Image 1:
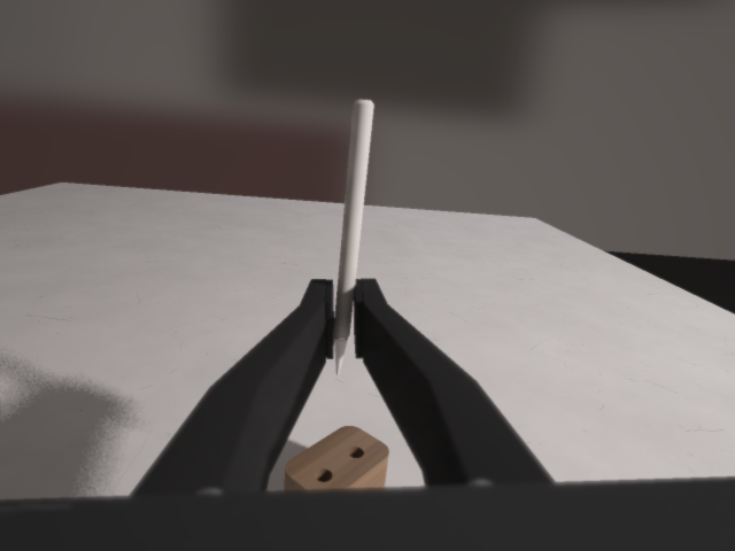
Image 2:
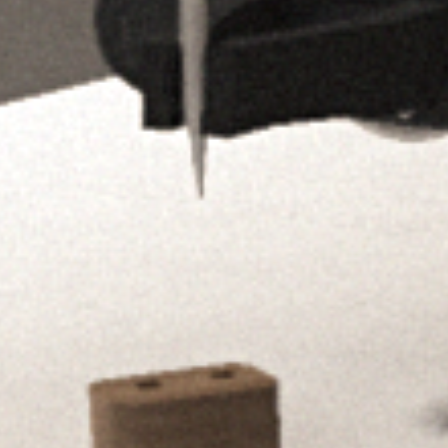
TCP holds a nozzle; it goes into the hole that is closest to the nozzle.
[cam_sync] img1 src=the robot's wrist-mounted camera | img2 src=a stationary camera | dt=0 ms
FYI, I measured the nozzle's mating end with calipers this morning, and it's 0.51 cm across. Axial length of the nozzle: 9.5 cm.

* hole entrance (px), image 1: (323, 475)
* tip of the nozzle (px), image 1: (337, 374)
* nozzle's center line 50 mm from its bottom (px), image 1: (350, 245)
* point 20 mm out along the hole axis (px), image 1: (326, 432)
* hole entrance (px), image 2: (223, 374)
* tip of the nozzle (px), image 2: (200, 198)
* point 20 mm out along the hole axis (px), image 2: (220, 293)
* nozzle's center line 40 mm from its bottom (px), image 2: (194, 23)
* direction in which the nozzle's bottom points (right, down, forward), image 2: [0.02, 0.97, 0.24]
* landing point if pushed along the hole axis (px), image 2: (207, 378)
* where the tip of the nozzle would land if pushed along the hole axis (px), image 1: (330, 468)
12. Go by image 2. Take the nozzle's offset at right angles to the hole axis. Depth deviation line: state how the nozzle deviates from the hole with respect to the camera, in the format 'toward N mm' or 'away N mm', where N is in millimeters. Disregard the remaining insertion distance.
toward 2.5 mm
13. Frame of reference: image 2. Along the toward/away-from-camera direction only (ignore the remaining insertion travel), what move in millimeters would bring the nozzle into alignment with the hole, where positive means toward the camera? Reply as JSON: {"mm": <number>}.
{"mm": -2.5}
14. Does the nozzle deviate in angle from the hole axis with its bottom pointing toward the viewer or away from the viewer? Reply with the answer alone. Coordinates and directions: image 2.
toward
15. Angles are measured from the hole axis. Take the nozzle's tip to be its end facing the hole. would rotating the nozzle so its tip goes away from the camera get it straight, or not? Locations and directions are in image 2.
yes
